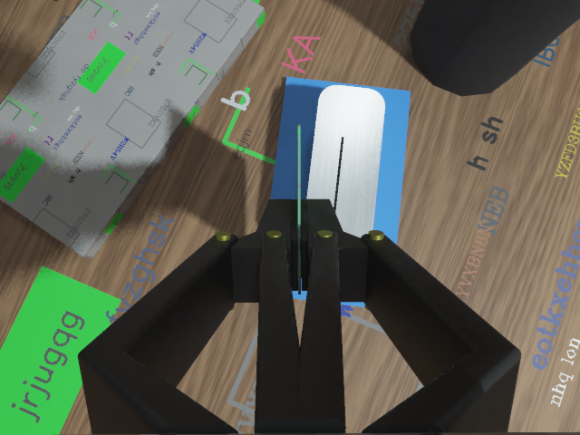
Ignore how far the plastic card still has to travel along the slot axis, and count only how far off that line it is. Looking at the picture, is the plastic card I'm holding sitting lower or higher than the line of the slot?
lower
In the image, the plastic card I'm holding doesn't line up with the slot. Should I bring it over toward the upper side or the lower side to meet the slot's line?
upper
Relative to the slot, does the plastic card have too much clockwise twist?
No.
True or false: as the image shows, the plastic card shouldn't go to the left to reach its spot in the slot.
True
